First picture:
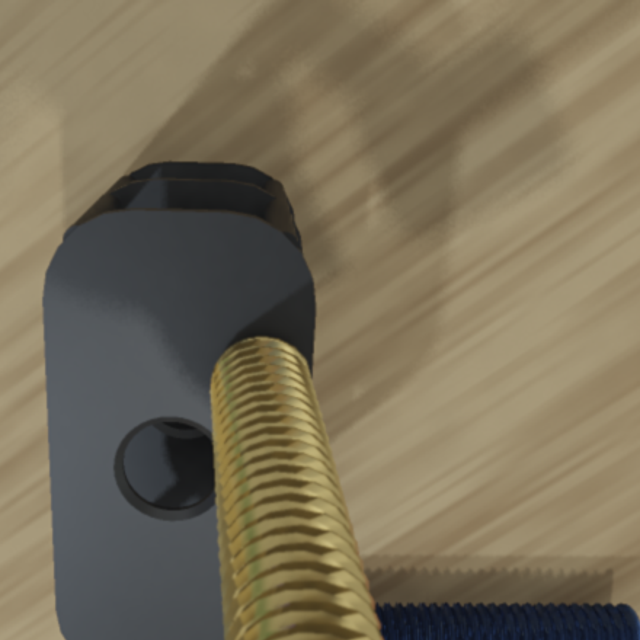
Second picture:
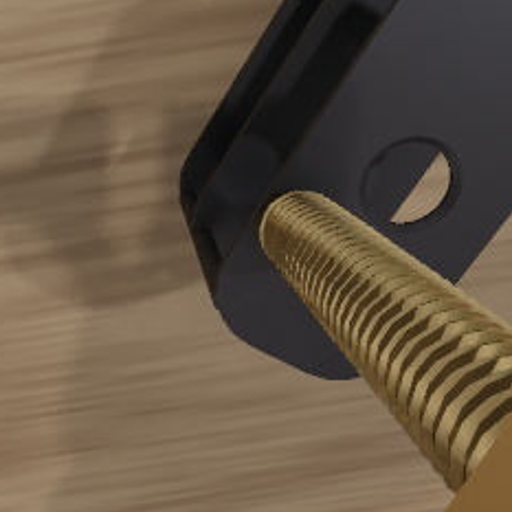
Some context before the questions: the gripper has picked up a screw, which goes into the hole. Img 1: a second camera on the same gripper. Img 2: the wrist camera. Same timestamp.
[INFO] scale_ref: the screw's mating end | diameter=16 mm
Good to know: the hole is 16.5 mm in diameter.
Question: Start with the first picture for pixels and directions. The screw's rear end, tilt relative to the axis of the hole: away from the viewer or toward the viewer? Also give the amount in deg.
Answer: away, 7°
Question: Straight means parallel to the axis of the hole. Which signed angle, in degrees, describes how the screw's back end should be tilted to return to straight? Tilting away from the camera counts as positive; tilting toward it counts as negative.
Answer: -7°
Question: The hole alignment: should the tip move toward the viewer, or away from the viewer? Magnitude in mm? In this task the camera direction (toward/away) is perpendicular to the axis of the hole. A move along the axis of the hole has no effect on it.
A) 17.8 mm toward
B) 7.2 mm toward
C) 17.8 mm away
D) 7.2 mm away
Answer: C
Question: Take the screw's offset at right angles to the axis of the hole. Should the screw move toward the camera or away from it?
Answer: away
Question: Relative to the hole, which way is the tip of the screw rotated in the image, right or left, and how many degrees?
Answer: Left, 4 degrees
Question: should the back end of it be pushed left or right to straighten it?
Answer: left
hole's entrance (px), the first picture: [171, 469]
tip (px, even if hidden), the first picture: [259, 379]
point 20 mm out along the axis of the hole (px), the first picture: [160, 531]
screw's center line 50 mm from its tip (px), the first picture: [295, 594]
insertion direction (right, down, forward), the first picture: [0.03, -0.32, 0.95]
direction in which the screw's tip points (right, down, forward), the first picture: [-0.04, -0.43, 0.90]
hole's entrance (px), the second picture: [411, 186]
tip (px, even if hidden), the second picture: [299, 229]
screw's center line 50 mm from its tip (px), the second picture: [409, 333]
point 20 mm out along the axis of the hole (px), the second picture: [460, 227]
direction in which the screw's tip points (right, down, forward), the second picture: [-0.03, -0.22, 0.97]
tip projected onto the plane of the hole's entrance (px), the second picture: [298, 227]
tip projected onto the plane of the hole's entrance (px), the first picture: [259, 376]
